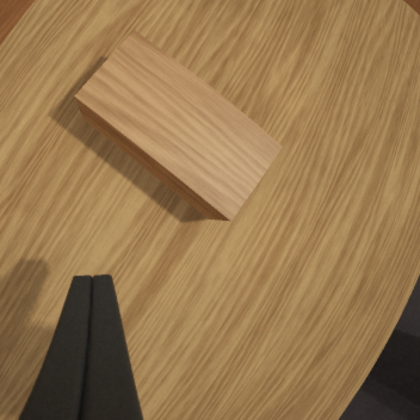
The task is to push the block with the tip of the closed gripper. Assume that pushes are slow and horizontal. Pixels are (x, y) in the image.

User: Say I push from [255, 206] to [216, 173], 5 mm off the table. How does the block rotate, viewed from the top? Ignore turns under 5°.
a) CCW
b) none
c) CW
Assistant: b
